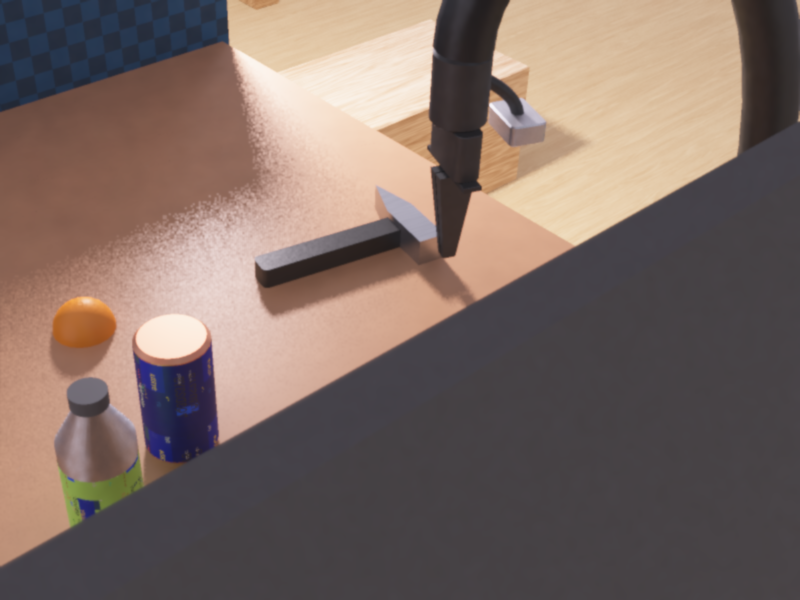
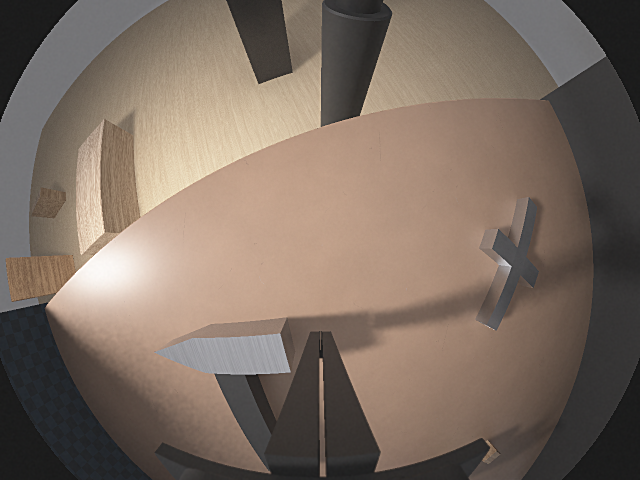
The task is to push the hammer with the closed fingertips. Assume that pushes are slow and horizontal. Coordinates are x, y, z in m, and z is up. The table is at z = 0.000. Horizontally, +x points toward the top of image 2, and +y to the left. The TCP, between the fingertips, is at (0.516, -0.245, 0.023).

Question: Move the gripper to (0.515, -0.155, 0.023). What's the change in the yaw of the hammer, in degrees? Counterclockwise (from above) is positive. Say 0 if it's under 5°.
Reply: 32
